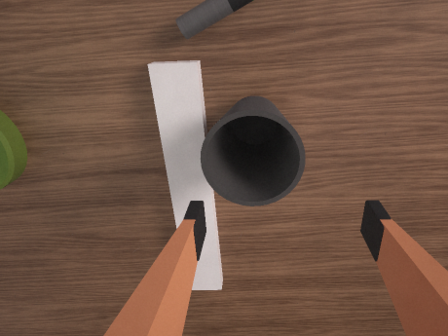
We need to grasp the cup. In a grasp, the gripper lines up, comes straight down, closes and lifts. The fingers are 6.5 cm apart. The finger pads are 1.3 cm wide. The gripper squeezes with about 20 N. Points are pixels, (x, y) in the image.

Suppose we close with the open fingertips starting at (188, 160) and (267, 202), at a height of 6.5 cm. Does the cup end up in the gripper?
No.
